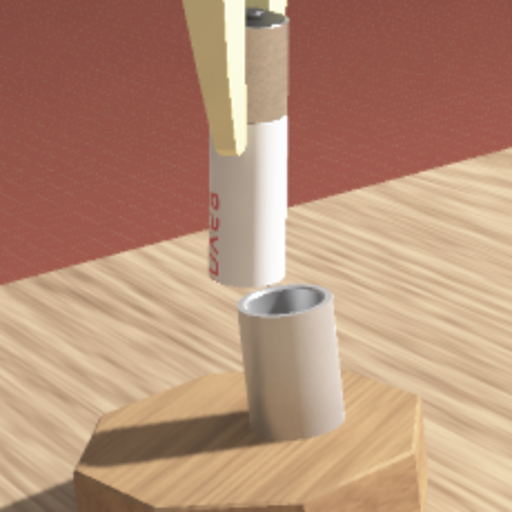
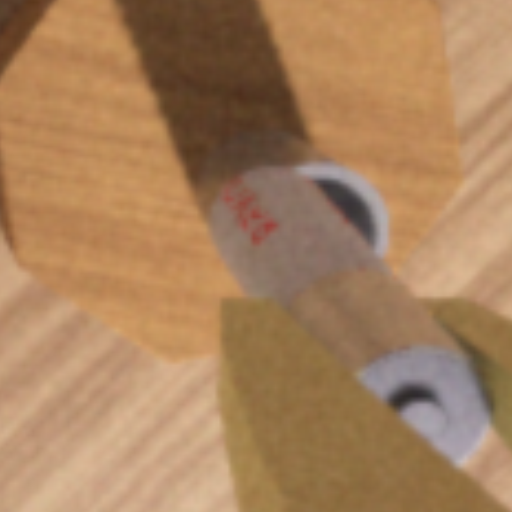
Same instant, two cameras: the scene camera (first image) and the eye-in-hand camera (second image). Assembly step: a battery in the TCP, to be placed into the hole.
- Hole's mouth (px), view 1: (284, 300)
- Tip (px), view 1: (246, 275)
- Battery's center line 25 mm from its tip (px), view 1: (248, 148)
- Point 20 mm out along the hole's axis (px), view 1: (273, 200)
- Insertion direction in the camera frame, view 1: [0.10, 0.98, 0.18]
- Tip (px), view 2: (267, 219)
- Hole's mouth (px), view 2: (316, 233)
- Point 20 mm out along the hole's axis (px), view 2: (372, 277)
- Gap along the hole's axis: 8.1 mm
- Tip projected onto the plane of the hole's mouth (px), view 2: (248, 204)
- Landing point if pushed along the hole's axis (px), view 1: (251, 316)

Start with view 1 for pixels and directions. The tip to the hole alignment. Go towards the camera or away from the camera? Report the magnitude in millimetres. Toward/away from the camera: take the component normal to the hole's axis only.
7.0 mm away

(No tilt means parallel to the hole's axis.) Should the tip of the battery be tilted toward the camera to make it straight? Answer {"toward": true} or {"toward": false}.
{"toward": true}

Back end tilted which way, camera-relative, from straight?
Toward the camera.

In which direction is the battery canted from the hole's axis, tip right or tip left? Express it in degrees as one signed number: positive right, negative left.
-7

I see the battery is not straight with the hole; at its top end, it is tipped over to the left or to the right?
It is tipped to the right.
